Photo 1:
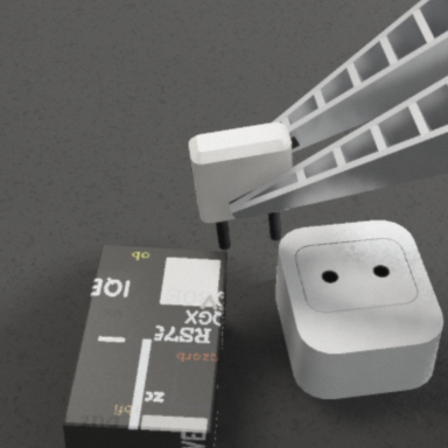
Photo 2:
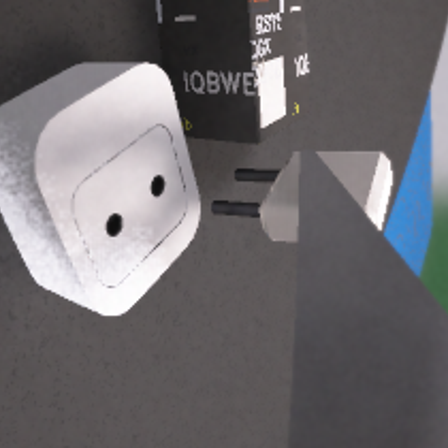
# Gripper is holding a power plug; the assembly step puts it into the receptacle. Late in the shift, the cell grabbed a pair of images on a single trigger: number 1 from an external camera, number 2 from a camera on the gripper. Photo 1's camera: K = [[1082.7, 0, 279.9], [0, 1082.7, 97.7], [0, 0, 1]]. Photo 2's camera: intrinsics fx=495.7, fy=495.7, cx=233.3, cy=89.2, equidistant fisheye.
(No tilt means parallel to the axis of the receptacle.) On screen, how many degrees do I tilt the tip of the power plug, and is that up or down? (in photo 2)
5°, up

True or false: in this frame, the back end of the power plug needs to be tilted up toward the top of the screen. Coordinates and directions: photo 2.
False

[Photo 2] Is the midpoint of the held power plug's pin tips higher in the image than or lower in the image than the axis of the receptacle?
higher

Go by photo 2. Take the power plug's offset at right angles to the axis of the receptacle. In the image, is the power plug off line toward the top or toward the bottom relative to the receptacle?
Toward the top
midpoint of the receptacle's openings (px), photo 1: (355, 273)
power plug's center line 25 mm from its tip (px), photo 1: (245, 193)

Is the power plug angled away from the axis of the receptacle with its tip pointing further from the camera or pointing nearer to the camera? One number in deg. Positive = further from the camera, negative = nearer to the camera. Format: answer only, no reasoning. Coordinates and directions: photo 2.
-4

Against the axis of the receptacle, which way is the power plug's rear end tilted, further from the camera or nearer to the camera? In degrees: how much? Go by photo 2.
4 deg further

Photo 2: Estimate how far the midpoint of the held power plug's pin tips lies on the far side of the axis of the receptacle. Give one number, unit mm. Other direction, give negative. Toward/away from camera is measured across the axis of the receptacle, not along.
39

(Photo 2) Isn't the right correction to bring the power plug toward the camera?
Yes
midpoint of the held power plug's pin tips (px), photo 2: (225, 190)
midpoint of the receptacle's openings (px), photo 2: (137, 204)
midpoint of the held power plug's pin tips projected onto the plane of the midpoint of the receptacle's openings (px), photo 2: (217, 188)

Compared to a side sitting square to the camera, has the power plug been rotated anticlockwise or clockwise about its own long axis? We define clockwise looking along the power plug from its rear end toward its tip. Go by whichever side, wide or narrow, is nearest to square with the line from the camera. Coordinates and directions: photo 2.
anticlockwise
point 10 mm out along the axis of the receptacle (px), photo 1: (358, 254)
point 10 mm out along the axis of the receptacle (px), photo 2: (166, 211)
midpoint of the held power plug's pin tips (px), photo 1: (250, 241)
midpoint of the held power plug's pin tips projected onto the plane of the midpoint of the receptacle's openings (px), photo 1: (250, 247)
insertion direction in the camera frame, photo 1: [-0.05, 0.79, 0.62]

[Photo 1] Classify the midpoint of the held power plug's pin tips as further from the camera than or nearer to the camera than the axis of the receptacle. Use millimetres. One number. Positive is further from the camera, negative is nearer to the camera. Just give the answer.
8

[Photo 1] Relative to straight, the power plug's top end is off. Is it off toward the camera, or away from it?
toward

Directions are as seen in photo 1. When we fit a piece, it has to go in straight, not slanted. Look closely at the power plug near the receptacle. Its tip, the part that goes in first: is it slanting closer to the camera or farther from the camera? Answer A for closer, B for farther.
B
